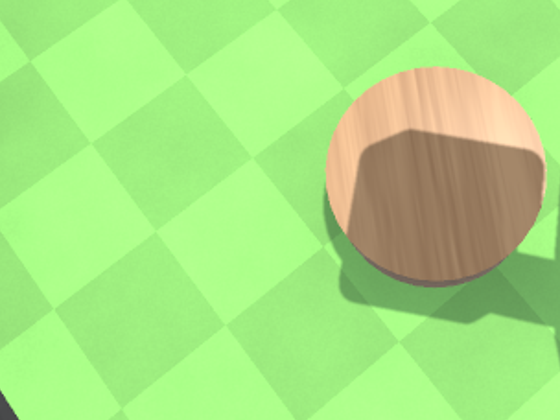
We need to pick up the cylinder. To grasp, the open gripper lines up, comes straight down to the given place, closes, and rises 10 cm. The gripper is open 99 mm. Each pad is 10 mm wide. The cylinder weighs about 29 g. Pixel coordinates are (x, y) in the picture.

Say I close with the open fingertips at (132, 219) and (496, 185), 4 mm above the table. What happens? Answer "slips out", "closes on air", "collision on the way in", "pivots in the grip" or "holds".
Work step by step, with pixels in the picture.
Way in: a finger hits the cylinder at (503, 148).
Answer: collision on the way in
